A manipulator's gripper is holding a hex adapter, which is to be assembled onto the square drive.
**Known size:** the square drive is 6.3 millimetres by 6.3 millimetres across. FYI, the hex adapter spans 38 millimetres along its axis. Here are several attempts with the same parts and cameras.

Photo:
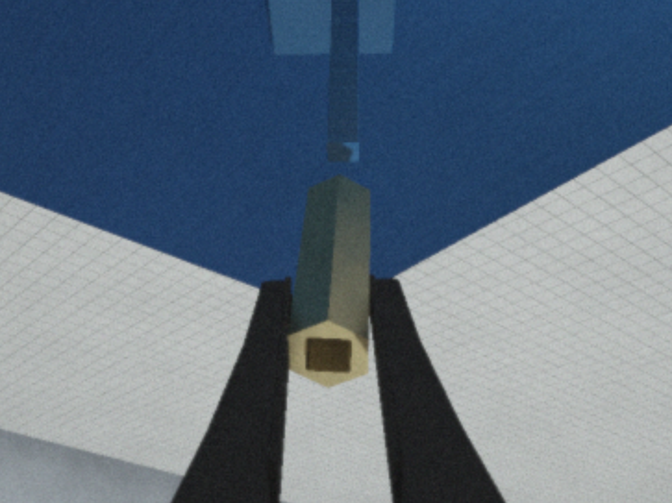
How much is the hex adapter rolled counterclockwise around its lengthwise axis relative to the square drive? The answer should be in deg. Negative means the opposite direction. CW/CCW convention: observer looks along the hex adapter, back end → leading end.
-0.7

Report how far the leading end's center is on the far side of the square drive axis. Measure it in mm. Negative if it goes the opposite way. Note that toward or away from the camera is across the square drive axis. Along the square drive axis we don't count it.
+3.0

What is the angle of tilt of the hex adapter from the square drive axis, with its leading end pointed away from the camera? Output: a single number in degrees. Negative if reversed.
+20.7

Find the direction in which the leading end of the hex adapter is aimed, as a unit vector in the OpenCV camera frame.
[0.07, -0.45, 0.89]

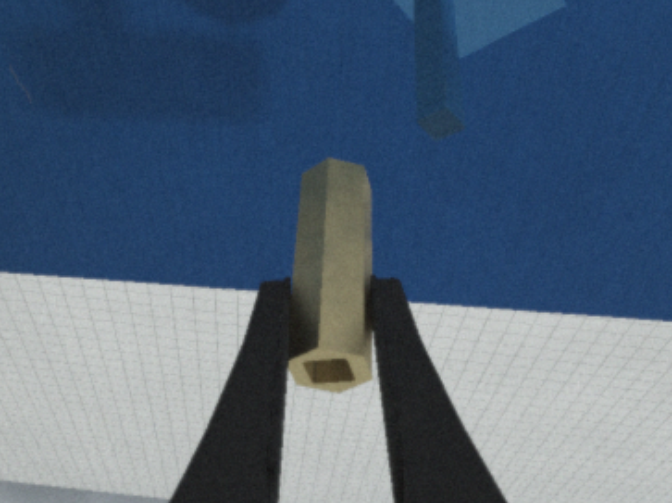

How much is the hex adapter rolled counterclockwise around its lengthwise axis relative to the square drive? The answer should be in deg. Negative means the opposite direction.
-25.5

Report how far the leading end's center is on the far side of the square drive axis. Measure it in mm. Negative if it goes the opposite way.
+13.4

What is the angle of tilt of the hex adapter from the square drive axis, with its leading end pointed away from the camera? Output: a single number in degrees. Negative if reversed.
+2.6

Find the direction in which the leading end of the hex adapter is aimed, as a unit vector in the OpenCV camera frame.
[0.05, -0.65, 0.76]

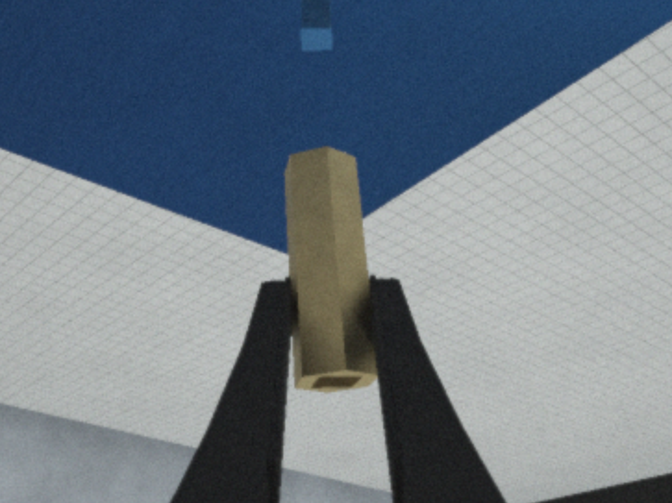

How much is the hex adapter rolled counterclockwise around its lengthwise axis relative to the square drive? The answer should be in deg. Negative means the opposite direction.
-11.7

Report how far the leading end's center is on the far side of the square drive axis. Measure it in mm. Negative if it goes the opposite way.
+1.2

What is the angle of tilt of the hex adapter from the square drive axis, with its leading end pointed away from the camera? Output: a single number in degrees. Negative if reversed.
-6.5

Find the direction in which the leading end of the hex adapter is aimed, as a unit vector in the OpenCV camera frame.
[-0.07, -0.82, 0.57]

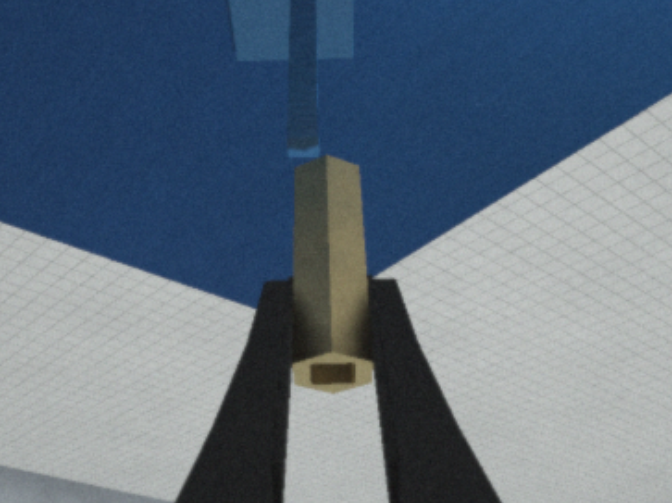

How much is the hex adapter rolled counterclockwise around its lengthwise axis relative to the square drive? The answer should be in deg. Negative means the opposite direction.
-0.1

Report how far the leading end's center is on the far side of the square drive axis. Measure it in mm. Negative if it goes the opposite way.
-5.4

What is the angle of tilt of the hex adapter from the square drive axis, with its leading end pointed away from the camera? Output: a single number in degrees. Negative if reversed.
+2.8

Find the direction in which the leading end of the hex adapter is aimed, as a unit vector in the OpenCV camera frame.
[-0.01, -0.69, 0.73]

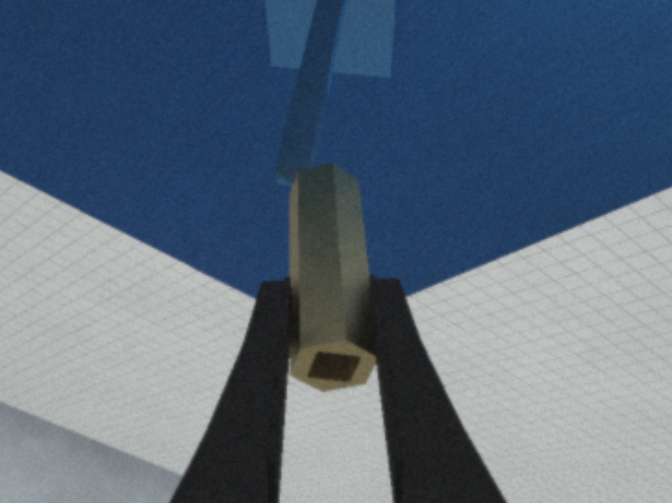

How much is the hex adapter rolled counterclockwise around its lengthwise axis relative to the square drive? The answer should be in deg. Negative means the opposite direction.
-14.9

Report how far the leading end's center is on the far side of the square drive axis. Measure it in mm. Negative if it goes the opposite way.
-0.9

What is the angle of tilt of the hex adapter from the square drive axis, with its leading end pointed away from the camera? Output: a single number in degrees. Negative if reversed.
+12.0

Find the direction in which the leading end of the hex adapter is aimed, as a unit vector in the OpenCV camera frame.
[-0.03, -0.59, 0.80]

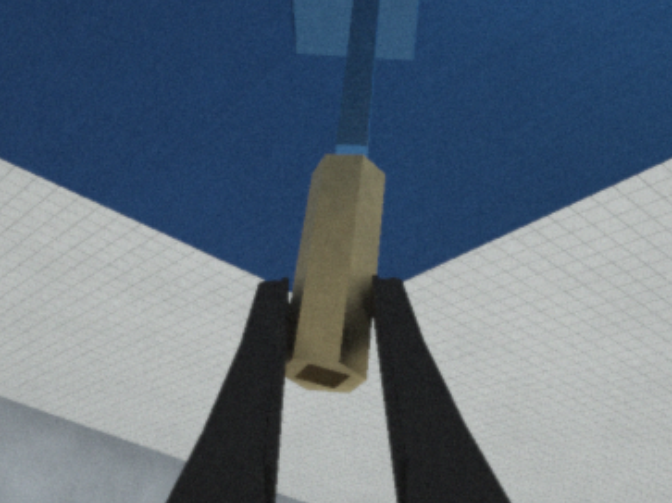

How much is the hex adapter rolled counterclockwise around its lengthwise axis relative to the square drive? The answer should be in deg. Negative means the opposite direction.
-22.4

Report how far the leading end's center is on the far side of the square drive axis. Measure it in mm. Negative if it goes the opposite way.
-8.2

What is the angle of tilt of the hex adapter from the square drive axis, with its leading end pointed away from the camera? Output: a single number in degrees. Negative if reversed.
-0.1

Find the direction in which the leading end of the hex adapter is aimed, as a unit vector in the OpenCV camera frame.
[0.14, -0.73, 0.66]

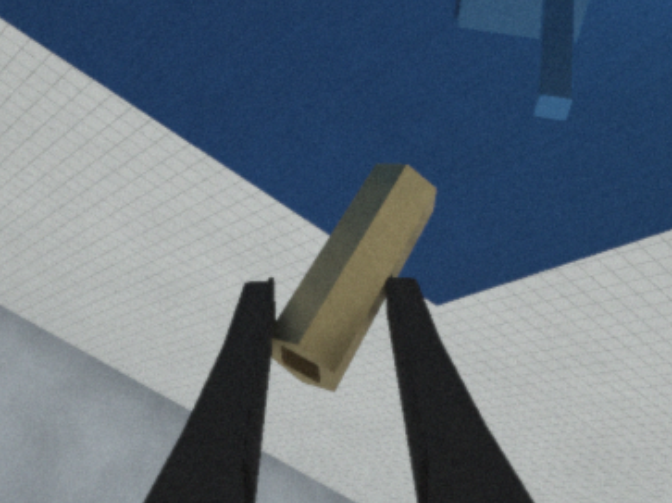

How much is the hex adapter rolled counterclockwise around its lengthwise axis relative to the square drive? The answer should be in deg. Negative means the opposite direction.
0.0

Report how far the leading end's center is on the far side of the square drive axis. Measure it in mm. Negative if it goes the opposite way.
-3.6

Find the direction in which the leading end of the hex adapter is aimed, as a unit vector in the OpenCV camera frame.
[0.49, -0.64, 0.59]

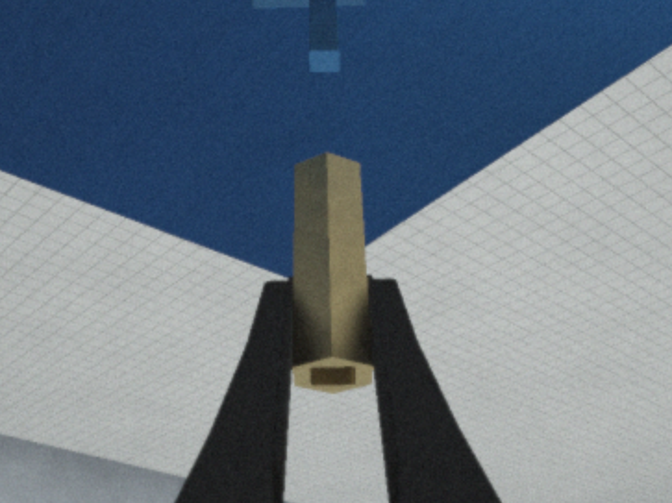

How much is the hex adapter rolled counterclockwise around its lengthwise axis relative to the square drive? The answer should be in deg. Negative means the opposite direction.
0.0

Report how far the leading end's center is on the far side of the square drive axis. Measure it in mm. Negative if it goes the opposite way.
0.0

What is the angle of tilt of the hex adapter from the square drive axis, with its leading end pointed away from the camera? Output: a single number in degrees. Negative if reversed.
0.0

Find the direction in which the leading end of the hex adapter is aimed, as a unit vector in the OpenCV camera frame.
[-0.01, -0.72, 0.69]
